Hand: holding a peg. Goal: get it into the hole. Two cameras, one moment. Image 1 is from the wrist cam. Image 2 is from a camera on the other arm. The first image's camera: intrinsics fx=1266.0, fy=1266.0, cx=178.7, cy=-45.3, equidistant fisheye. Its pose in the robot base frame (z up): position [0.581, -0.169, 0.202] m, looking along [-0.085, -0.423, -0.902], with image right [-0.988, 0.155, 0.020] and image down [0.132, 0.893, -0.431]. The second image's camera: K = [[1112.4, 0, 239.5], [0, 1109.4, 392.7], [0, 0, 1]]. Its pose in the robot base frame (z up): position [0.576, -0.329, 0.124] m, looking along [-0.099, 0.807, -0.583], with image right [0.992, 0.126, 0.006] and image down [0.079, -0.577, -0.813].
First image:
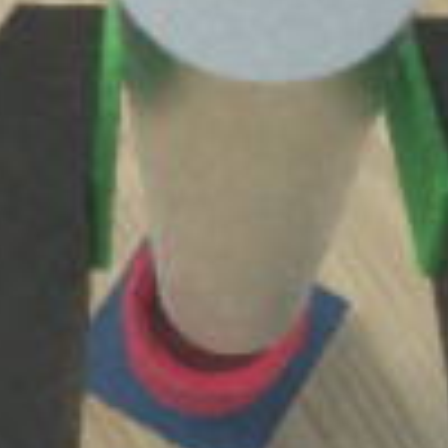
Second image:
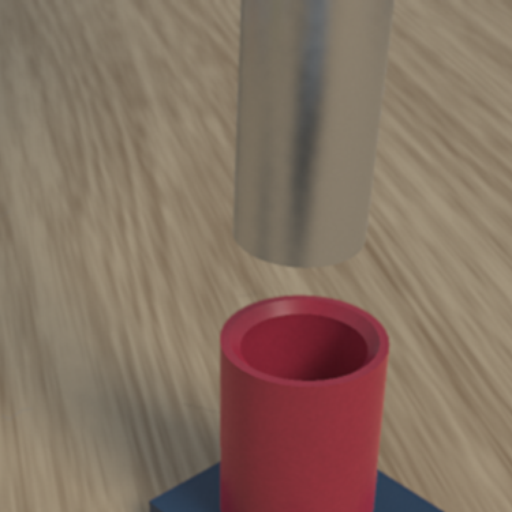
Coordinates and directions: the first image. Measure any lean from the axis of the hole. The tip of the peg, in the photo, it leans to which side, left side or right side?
right
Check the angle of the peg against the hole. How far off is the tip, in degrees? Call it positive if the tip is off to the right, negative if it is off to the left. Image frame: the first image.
+2°
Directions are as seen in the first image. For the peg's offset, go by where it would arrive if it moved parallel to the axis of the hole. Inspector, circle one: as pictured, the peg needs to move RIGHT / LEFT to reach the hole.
Left
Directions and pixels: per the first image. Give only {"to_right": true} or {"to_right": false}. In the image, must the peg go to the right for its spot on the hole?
{"to_right": false}
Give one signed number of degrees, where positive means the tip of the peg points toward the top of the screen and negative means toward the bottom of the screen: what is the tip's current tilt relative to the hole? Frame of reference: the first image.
-2
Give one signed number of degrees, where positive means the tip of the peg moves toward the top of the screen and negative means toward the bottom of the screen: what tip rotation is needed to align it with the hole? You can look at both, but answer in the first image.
2
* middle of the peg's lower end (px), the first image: (234,280)
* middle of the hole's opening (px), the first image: (216,304)
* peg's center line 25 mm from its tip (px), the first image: (240,226)
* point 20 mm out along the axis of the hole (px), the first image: (224,274)
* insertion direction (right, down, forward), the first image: [-0.02, 0.43, 0.90]
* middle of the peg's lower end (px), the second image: (299,233)
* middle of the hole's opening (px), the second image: (304,338)
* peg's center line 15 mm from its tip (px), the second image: (307,128)
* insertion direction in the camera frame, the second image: [-0.01, 0.81, 0.58]
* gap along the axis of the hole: 16.5 mm
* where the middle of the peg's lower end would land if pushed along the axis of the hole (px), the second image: (294,336)
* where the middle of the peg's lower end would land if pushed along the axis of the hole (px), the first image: (226,304)
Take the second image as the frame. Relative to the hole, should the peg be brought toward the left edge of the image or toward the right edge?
It should be brought toward the right edge.
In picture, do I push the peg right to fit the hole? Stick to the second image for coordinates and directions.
Yes
